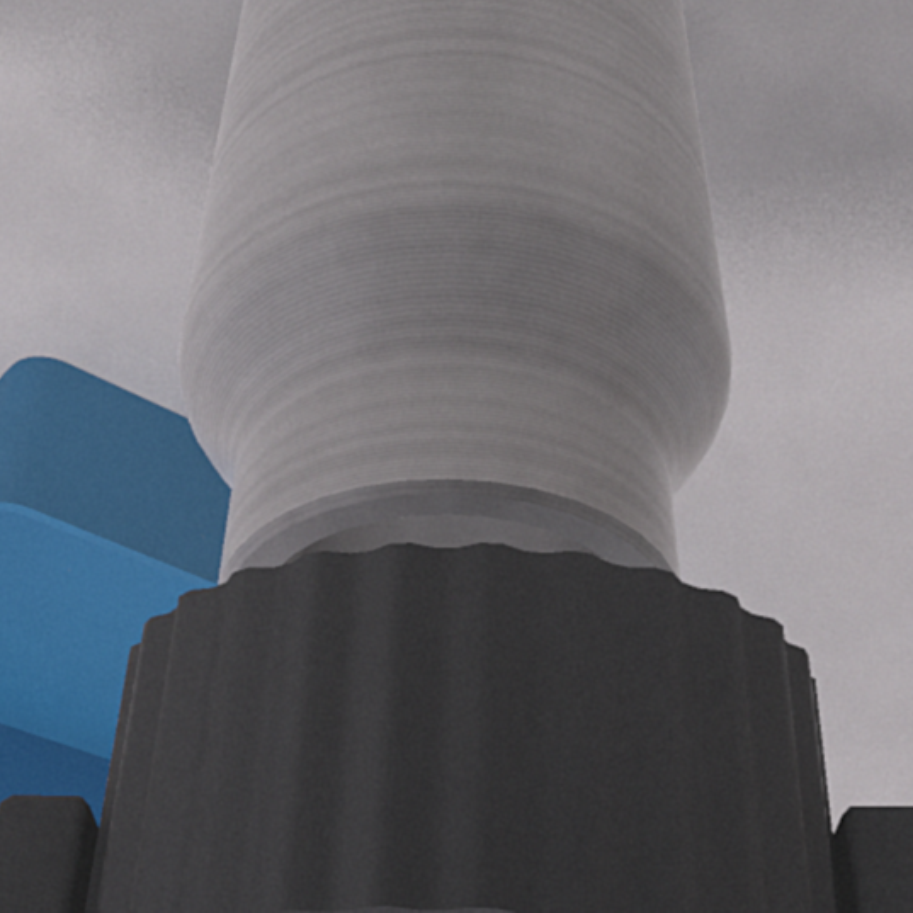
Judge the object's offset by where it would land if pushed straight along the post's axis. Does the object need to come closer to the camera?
No.
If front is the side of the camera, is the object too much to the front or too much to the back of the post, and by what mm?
Too much to the front, 19.8 mm.
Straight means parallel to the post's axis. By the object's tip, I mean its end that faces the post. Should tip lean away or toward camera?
away
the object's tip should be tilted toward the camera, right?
no
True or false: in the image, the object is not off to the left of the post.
True
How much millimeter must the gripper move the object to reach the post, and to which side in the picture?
1.6 mm to the left
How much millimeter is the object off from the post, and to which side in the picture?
1.6 mm to the right
